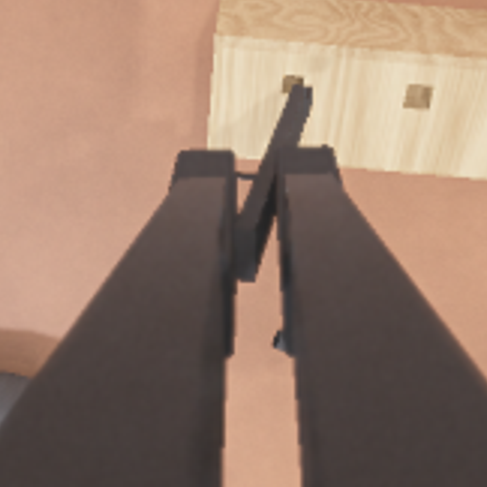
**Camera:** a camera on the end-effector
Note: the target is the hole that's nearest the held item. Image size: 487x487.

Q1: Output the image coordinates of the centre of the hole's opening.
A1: (292, 85)
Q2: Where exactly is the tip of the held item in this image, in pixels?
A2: (302, 95)
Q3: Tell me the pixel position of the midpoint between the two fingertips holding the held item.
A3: (256, 190)
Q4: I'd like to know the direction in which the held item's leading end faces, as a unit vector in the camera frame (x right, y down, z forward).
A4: [0.18, -0.42, 0.89]
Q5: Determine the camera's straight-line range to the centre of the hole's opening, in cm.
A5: 19.4 cm
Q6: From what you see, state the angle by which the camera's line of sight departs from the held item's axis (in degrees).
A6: 18
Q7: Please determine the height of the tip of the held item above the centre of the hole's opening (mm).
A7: 4.7
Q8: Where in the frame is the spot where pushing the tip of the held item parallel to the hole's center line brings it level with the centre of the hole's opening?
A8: (302, 86)
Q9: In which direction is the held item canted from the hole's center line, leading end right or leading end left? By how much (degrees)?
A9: 8° right
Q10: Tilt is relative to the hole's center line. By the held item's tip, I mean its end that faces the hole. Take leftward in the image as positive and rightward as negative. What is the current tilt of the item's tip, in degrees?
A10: -8°
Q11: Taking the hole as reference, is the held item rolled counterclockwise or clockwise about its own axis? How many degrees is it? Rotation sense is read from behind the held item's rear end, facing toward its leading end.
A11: Unclear from this view: probably between 6° clockwise and 34° counterclockwise. I'd look again from closer, or from another side.
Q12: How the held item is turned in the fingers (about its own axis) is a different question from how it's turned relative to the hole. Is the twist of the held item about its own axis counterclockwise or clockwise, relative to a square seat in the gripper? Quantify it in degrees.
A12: Unclear from this view: probably between 27° clockwise and 12° counterclockwise. A closer look or another angle would help.
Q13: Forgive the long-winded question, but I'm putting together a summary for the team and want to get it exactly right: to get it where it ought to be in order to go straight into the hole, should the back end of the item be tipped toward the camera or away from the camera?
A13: Away
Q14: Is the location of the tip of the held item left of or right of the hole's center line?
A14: right
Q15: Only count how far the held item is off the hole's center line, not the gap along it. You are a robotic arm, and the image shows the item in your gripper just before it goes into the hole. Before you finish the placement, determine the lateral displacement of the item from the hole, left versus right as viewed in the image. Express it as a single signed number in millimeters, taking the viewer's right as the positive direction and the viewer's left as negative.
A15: +2.1 mm
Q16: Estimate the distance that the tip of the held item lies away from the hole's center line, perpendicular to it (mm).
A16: 2.1
